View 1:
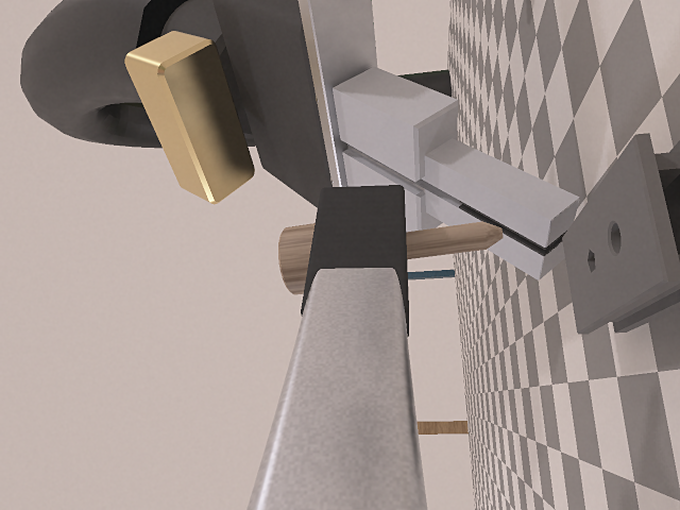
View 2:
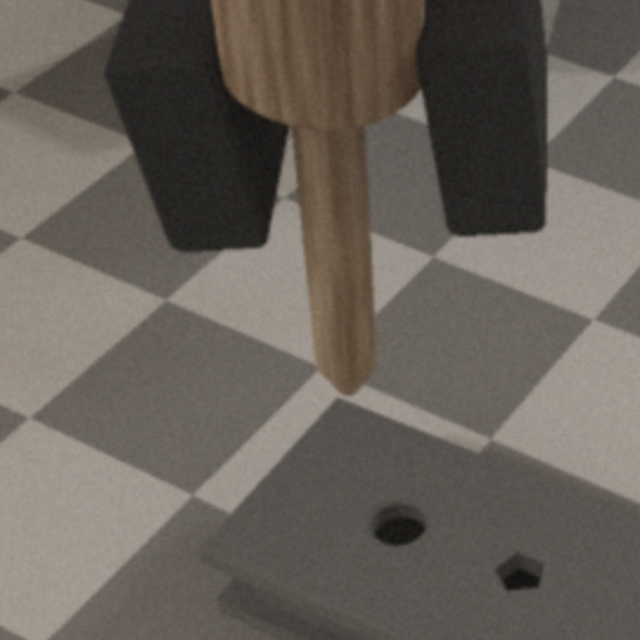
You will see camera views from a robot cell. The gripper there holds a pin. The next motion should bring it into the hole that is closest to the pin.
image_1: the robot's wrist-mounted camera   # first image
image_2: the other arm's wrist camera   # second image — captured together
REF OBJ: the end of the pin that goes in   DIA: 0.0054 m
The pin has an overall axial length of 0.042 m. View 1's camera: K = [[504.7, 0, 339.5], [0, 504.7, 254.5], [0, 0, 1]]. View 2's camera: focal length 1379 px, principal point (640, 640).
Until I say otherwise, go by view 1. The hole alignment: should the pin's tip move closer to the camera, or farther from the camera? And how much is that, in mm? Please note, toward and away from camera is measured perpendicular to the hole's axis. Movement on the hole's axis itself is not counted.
Farther, 0.4 mm
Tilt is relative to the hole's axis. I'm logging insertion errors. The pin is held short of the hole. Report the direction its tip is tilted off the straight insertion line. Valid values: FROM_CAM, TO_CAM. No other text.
TO_CAM
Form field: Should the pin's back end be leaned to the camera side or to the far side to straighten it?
The back end should be leaned 4° to the camera side.
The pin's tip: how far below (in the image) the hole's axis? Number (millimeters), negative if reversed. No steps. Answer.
-2.4
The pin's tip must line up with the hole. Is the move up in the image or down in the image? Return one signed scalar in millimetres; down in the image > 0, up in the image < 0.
+2.4
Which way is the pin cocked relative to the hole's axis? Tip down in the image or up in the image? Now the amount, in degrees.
Up, 4°
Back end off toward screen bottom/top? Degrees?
Toward screen bottom, 4°
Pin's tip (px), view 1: (502, 233)
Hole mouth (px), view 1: (614, 238)
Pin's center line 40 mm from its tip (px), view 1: (300, 259)
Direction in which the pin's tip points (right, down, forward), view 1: [0.97, -0.13, -0.22]
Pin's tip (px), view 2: (348, 388)
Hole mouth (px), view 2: (398, 521)
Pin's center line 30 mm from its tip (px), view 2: (325, 80)
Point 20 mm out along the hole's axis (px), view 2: (372, 374)
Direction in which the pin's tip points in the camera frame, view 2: [-0.11, 0.58, 0.80]
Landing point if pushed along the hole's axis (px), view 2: (376, 531)
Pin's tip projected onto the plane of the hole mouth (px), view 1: (614, 225)
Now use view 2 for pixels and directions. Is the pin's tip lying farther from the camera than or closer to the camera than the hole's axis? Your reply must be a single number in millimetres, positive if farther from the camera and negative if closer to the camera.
-0.9
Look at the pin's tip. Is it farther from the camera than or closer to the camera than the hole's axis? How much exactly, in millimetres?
Closer, 0.9 mm
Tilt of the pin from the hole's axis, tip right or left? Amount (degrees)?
Left, 5°
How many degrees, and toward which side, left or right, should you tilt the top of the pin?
5 degrees, left
